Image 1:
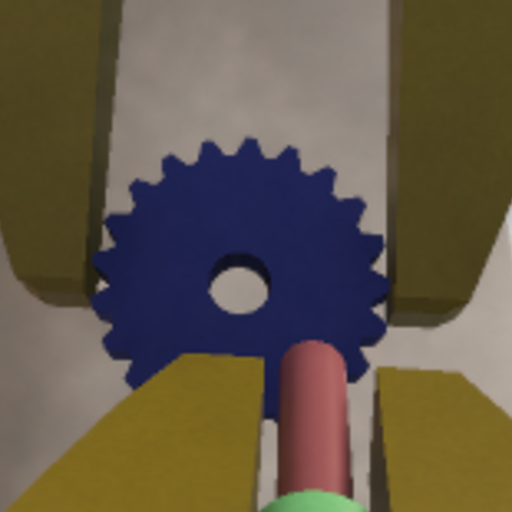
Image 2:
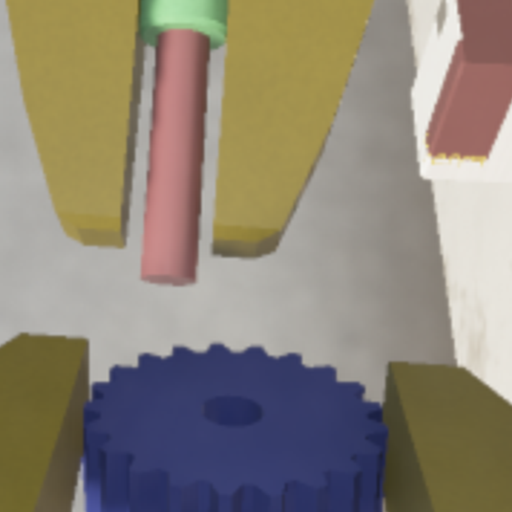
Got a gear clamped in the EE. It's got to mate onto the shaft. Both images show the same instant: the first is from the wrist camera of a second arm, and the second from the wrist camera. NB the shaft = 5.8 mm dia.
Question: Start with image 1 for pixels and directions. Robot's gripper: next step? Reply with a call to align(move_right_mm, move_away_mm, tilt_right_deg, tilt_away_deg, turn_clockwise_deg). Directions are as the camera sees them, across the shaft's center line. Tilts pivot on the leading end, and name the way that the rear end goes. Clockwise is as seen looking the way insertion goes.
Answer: align(7.0, 2.2, 2, -34, 0)
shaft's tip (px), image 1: (312, 369)
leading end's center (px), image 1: (239, 282)
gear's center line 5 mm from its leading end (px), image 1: (239, 290)
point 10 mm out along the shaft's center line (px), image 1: (311, 319)
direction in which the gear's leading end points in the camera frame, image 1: [-0.10, -0.26, -0.96]
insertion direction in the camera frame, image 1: [-0.14, 0.32, -0.94]
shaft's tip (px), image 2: (168, 280)
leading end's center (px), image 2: (232, 410)
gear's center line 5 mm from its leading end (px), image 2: (230, 456)
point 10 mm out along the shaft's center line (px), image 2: (162, 379)
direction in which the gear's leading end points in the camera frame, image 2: [-0.02, -0.95, -0.30]
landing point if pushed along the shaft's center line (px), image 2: (238, 281)
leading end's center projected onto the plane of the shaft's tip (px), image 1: (233, 343)
